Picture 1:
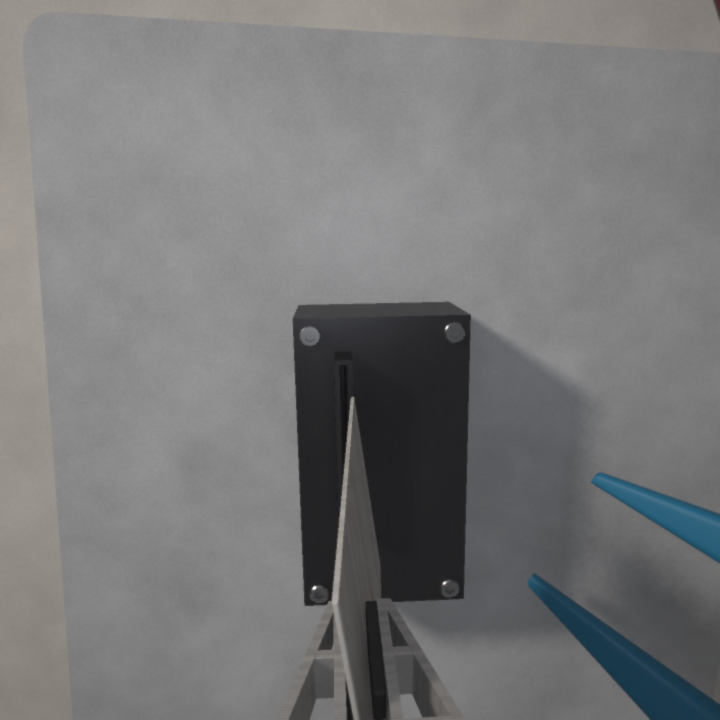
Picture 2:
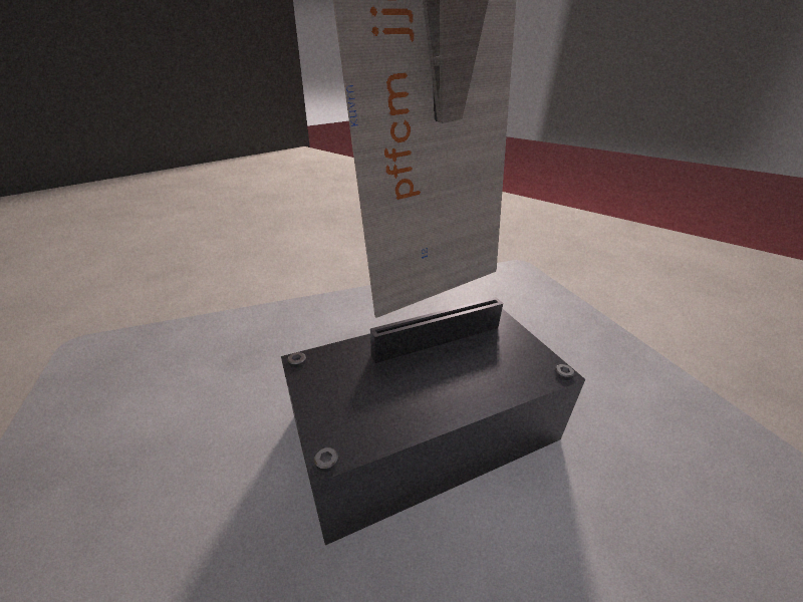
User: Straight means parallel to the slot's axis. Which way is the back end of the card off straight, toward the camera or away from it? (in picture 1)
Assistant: Away from the camera, by 4°.
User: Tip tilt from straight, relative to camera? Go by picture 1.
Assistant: 4° toward the camera.
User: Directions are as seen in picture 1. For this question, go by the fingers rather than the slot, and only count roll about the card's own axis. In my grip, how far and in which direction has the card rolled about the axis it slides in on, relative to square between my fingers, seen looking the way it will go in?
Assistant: 8° counterclockwise
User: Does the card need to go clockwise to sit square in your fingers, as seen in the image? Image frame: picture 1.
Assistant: Yes
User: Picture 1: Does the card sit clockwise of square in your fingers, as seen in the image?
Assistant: No
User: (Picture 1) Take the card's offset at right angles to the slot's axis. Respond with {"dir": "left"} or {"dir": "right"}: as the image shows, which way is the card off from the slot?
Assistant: {"dir": "right"}
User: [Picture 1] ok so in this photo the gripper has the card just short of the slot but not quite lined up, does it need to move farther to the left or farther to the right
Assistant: farther to the left
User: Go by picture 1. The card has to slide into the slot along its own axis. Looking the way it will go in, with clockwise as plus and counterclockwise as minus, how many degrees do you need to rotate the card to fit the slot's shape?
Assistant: +7°
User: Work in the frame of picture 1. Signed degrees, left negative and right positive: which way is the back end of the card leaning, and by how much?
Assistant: -4°
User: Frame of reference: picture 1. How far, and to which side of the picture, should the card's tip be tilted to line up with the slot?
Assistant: 4° to the left
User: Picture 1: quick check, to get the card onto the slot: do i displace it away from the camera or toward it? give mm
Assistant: toward the camera, 4.7 mm
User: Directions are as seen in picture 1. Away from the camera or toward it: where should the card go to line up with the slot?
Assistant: Toward it
